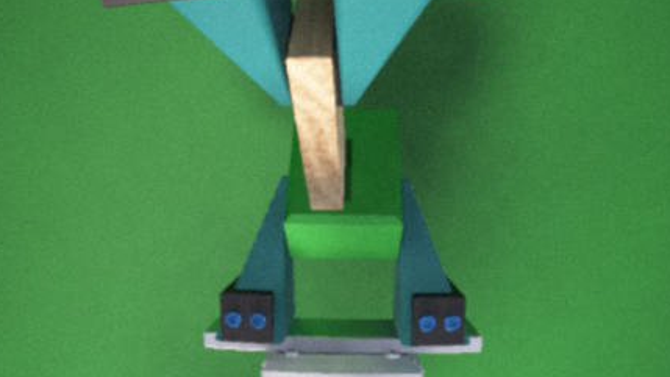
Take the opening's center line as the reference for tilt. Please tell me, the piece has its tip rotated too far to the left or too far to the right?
Too far to the right.
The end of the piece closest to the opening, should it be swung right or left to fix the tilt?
It should be swung left.
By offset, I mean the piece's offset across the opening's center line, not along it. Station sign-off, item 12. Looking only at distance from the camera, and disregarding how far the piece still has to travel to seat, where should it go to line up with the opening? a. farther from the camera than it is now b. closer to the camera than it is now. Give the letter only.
a
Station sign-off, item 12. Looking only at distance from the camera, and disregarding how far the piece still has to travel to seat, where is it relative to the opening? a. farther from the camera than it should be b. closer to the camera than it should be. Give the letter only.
b
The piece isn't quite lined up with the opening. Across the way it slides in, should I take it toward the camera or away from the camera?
away
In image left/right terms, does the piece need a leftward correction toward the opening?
No
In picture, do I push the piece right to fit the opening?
Yes
